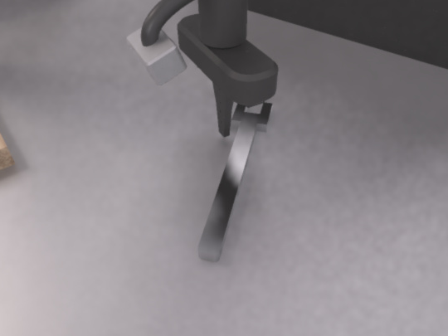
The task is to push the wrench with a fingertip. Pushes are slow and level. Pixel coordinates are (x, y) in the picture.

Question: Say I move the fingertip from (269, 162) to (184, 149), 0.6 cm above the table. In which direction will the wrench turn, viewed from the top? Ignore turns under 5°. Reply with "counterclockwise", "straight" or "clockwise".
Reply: counterclockwise
